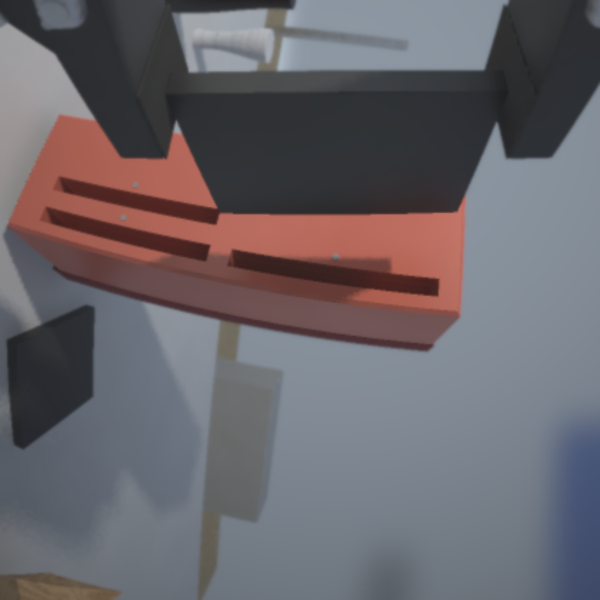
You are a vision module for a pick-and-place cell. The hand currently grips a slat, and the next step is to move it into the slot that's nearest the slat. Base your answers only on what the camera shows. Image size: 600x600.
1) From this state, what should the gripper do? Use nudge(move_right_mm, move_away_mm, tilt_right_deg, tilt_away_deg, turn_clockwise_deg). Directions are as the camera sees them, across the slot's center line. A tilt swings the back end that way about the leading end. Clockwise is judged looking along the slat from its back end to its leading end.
nudge(-1.4, -11.6, 1, 0, 9)

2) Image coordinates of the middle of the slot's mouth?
(332, 274)

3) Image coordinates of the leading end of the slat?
(338, 205)

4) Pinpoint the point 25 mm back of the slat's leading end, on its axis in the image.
(337, 158)

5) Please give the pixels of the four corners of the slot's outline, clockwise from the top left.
(231, 248), (439, 278), (438, 296), (227, 266)

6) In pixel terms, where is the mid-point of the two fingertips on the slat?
(336, 111)

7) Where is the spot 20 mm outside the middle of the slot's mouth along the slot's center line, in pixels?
(332, 251)

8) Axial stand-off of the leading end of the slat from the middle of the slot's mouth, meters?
0.0241 m

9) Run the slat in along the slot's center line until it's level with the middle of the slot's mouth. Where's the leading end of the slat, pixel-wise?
(337, 239)

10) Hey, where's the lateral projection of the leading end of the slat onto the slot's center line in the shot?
(332, 246)
